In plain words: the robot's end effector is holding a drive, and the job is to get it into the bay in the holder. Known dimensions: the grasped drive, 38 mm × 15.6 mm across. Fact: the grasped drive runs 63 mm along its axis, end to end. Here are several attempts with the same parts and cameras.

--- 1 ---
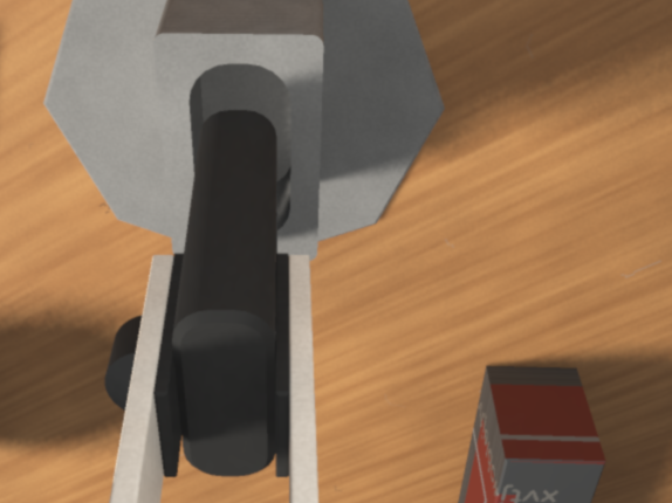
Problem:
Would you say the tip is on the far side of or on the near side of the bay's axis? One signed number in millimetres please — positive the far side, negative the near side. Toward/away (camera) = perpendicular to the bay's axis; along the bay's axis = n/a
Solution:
4.3

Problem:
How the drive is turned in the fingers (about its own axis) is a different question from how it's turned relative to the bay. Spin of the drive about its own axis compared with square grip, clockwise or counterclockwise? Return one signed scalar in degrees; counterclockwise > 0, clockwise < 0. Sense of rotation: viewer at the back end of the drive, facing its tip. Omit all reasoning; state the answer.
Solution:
0

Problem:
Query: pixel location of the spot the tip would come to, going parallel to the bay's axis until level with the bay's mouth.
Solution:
[241, 174]

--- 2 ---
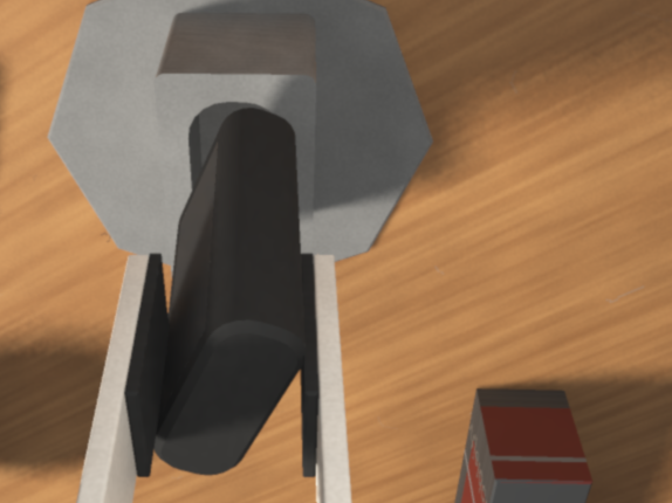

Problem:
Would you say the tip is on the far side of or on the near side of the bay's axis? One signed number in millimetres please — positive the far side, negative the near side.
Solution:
-7.2

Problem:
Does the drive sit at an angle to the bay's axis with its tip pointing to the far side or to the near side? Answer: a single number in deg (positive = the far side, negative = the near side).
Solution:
-3

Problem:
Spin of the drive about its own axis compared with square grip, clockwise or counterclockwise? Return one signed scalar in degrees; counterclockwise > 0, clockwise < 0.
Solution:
-23

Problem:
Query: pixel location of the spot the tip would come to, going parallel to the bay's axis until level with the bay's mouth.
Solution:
[237, 161]

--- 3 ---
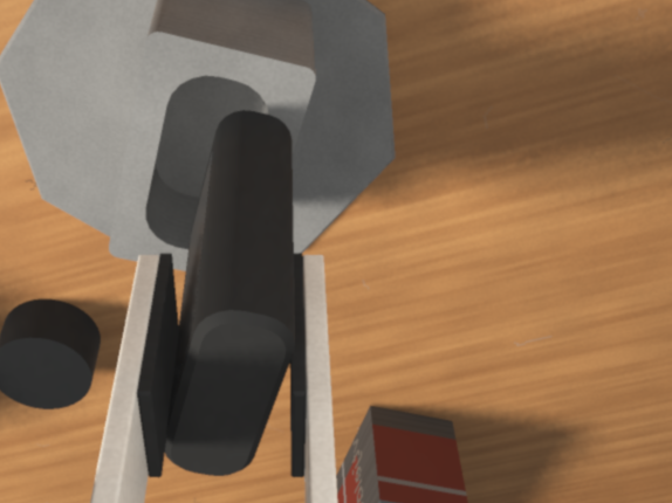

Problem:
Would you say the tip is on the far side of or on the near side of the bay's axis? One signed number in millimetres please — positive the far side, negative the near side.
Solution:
3.2

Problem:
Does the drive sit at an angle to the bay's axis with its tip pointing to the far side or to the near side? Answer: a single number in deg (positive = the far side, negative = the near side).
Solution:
0

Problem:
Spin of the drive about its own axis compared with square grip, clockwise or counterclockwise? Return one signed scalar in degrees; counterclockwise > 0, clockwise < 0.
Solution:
-15

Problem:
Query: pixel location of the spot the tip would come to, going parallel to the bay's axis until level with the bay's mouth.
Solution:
[239, 186]

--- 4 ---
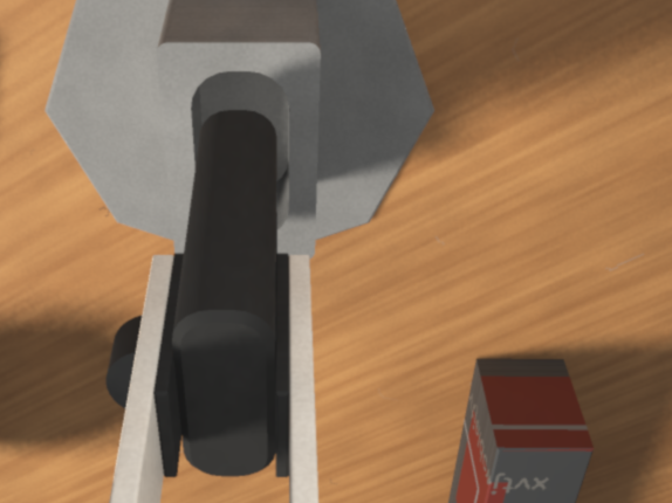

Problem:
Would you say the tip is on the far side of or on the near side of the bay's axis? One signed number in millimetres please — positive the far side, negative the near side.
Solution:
0.0

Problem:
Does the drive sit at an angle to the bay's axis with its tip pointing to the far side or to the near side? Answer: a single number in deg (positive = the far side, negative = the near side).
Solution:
0

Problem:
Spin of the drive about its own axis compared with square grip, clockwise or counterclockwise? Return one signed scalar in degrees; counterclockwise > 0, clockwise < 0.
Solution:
0

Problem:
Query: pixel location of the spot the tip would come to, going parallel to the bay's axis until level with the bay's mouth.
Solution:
[241, 160]

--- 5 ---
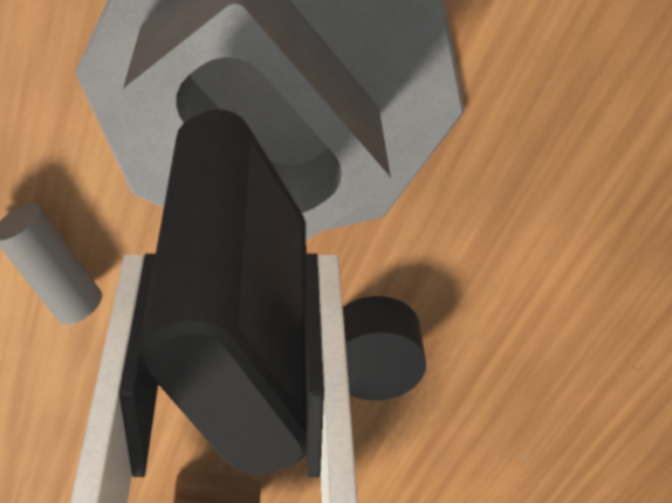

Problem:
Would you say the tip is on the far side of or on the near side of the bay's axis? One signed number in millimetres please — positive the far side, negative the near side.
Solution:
2.9

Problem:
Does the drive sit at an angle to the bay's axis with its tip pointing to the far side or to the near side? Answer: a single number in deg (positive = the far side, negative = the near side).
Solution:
-2

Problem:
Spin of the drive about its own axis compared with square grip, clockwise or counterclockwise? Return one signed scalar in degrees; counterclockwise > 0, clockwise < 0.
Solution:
27

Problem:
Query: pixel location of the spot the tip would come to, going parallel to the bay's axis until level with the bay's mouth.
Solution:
[245, 151]

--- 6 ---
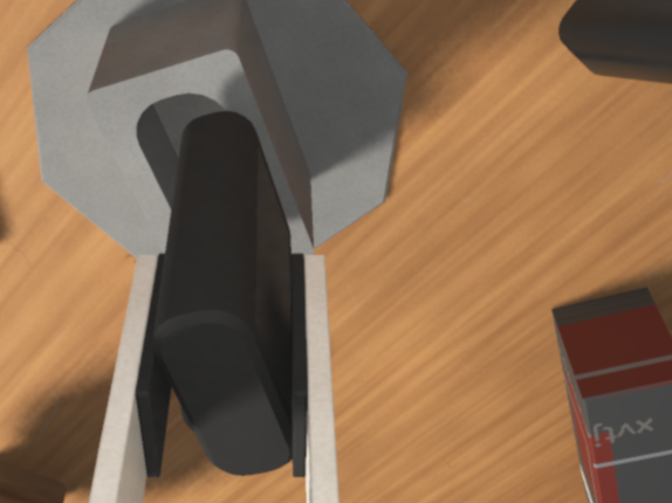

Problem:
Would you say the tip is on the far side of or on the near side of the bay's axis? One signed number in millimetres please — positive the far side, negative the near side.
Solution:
-3.7

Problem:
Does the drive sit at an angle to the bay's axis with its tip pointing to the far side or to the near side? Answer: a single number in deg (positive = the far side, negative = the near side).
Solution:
0

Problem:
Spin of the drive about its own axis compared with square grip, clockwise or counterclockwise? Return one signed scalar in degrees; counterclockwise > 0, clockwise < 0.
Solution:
16

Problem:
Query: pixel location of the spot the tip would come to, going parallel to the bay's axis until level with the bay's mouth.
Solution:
[239, 169]
